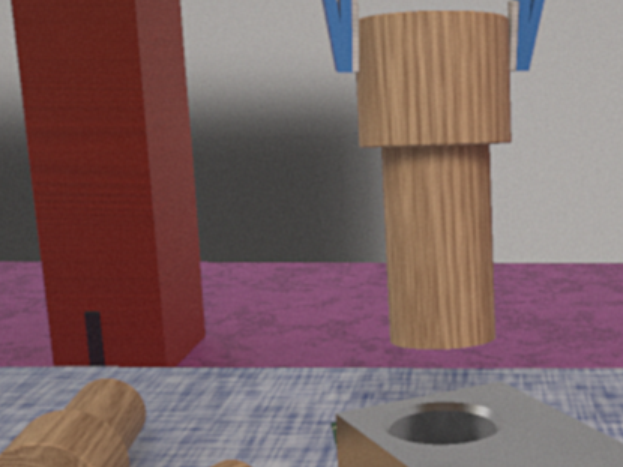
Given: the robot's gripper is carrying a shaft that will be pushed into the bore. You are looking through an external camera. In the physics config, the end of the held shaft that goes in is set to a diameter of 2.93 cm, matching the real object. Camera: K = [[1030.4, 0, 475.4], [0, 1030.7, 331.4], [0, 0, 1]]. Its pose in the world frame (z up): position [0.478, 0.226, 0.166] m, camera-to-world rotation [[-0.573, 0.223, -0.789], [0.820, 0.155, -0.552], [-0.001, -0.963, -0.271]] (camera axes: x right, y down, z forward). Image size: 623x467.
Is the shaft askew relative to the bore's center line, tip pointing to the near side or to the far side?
near side

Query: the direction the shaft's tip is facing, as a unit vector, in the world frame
[0.06, 0.08, -1.00]

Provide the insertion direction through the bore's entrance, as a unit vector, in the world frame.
[0.00, 0.00, -1.00]

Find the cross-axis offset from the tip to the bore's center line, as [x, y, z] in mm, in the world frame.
[-0.7, -0.7, 0.0]

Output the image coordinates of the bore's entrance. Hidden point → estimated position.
(443, 422)

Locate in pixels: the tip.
(442, 338)

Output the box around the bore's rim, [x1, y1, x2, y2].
[389, 404, 496, 442]

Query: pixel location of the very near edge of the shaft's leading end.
(442, 349)

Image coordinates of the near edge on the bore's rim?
(443, 442)

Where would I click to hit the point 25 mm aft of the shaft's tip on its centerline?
(439, 248)

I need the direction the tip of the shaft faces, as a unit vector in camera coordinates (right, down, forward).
[0.03, 0.98, 0.18]

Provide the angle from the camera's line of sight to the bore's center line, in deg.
69

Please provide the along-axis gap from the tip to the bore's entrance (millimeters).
25.0

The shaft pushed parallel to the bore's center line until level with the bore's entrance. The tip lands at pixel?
(443, 423)
